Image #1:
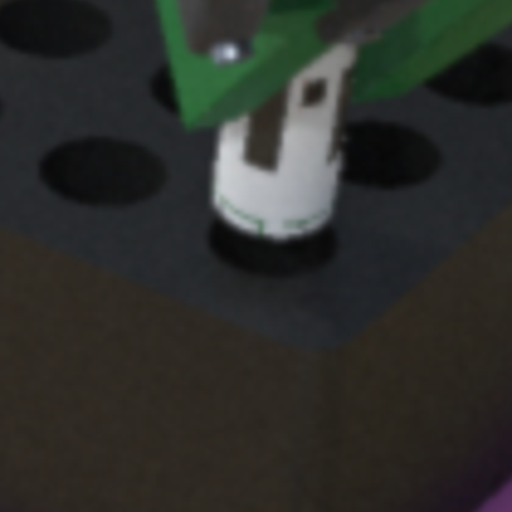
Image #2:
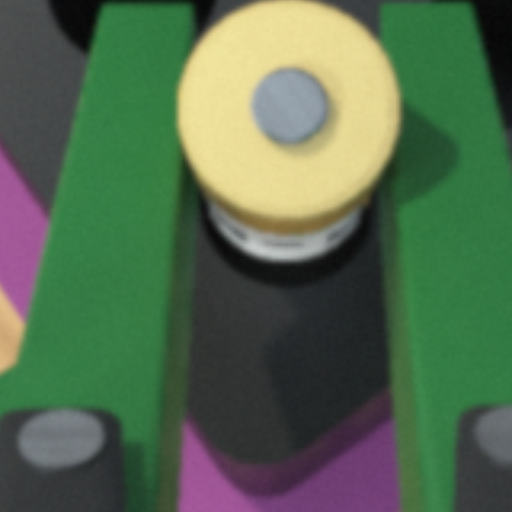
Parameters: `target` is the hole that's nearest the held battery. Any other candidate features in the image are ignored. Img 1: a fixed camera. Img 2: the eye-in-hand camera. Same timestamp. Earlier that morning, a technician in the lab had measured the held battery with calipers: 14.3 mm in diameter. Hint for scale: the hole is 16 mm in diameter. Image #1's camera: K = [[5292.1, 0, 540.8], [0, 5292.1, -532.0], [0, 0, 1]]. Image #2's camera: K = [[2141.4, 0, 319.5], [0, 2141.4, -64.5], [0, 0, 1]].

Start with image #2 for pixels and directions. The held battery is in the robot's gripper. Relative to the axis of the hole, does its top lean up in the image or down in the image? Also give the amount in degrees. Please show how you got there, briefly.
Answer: Bottom at [286, 177]
50 mm back along its center line: [289, 107]
If it were straight, that would be at [286, 21]
The difference has a component of 84.7 px down in the image
At about 15.04 px/mm, that's 84.7 / 15.04 = 5.6 mm
Its top leans asin(5.6 / 50) = 6° that way, so its bottom points up in the image
Final answer: down, 6 degrees
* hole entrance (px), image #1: [272, 240]
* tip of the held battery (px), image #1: [272, 200]
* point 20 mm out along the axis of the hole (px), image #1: [285, 98]
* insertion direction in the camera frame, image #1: [-0.10, 0.91, 0.41]
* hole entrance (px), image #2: [287, 198]
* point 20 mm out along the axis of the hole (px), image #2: [287, 150]
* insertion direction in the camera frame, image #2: [-0.01, 0.31, 0.95]
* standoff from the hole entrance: 5.2 mm
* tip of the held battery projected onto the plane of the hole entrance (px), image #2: [286, 189]
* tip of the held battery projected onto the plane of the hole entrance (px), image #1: [269, 236]

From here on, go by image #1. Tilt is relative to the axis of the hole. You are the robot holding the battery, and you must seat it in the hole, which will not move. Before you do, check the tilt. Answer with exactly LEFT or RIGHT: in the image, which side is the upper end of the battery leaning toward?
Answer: RIGHT
